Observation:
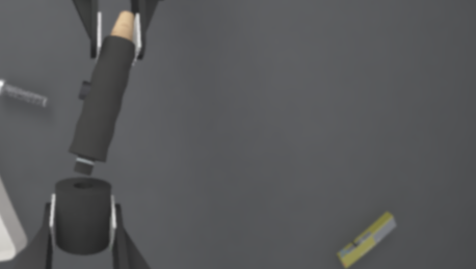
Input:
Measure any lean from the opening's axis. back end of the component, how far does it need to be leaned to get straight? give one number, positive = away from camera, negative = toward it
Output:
-17°

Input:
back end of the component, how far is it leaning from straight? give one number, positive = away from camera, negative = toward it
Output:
+17°

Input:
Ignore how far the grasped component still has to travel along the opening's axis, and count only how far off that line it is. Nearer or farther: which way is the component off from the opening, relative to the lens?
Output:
Nearer

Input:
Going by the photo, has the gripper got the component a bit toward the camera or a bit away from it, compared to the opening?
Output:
A bit toward the camera, 2.7 mm.

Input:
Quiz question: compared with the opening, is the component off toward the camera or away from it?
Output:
Toward it

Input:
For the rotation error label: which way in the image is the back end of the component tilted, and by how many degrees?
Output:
Right, 15°

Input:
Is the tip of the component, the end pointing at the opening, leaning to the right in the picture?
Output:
No

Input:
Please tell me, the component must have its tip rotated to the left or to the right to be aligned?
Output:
To the right.
